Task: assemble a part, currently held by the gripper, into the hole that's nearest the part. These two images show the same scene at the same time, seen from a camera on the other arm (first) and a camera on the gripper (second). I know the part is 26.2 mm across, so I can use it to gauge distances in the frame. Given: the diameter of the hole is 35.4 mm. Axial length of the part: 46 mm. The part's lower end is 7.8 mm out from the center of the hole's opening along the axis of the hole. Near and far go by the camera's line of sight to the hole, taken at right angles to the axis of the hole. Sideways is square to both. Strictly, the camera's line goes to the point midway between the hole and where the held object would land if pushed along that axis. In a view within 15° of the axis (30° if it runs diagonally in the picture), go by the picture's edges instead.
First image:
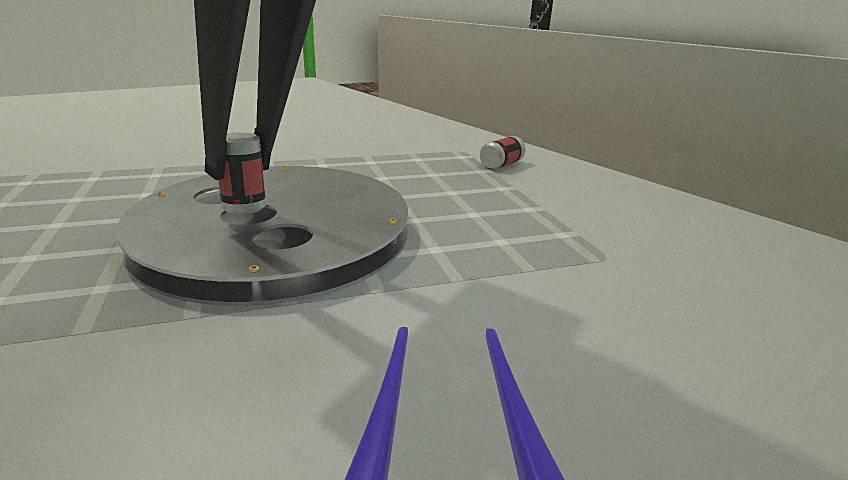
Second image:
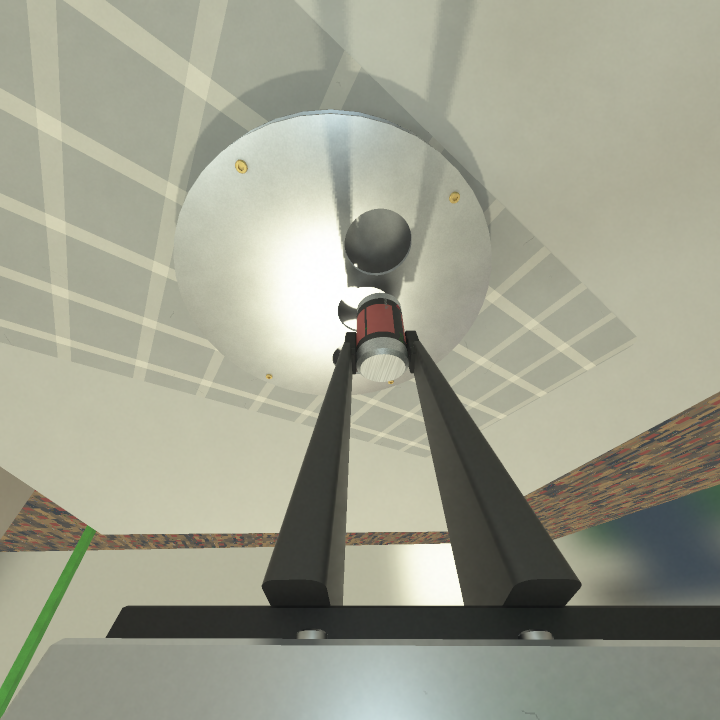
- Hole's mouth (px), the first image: (248, 213)
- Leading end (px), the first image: (244, 208)
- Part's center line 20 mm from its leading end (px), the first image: (241, 177)
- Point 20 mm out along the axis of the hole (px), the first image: (245, 184)
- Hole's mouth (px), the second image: (365, 311)
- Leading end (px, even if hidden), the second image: (378, 308)
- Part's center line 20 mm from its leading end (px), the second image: (380, 332)
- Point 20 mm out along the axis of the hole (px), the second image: (368, 332)
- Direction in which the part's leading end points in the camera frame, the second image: [0.00, -0.77, 0.64]
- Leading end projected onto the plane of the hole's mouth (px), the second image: (377, 301)
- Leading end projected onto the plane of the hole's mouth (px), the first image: (246, 220)
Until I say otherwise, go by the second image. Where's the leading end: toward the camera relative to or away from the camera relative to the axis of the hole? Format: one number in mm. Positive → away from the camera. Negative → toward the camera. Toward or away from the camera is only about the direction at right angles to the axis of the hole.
-6.2
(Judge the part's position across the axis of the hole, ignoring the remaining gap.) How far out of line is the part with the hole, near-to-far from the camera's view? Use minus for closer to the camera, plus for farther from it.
-6.2 mm
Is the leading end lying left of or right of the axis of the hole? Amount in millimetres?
8.3 mm right
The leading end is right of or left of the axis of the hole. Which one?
Right
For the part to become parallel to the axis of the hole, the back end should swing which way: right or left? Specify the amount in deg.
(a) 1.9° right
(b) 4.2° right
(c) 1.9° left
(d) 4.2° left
b
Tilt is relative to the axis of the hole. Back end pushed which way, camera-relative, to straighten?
Toward the camera.
